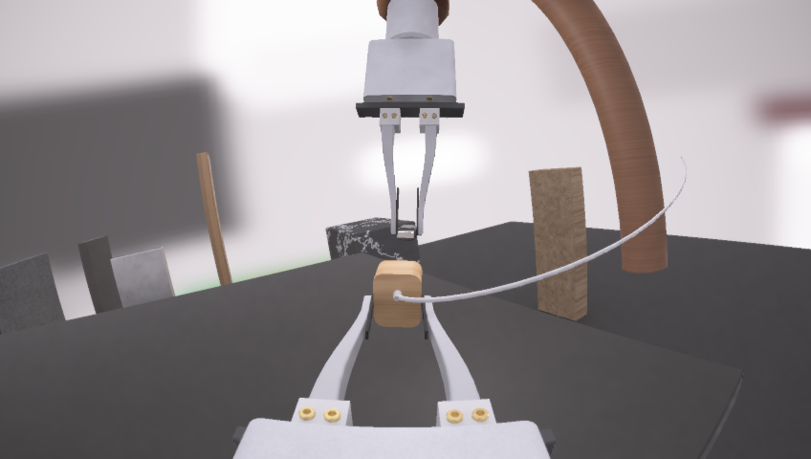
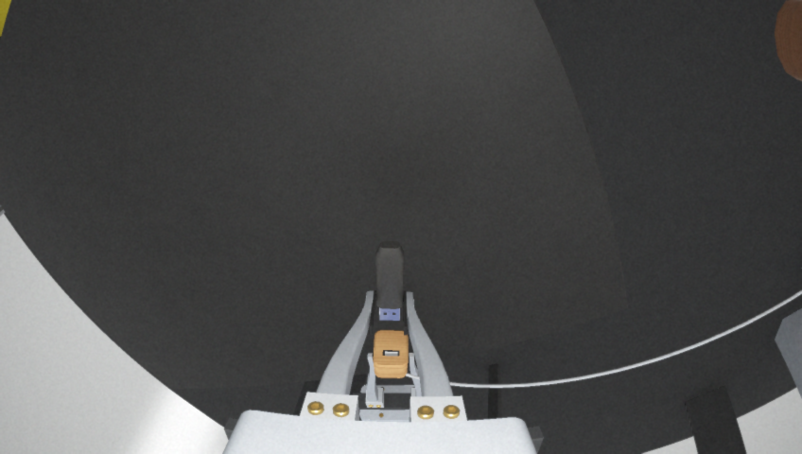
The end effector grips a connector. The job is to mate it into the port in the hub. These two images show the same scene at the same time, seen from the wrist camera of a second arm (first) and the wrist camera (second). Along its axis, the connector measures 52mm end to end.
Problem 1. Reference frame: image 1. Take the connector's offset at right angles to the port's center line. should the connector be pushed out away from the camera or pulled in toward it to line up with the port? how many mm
pushed out away from the camera, 7.6 mm
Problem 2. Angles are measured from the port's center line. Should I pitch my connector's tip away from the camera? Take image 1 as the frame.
Yes.
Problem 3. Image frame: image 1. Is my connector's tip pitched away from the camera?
No.
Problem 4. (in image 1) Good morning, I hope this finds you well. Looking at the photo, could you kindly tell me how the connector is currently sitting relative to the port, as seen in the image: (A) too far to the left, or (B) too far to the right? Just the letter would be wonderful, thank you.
A
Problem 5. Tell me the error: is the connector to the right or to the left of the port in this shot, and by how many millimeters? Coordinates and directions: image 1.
To the left, 2.1 millimeters
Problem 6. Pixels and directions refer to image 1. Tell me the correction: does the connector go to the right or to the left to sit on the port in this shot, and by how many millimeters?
To the right, 2.1 millimeters
